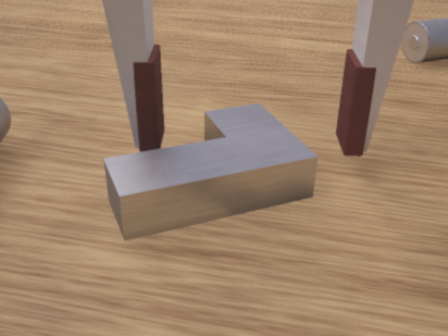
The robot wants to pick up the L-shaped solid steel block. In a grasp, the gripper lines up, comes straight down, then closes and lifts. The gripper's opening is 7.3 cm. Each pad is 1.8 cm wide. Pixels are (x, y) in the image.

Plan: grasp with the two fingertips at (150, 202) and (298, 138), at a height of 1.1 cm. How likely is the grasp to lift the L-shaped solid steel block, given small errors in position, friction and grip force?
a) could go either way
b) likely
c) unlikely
c
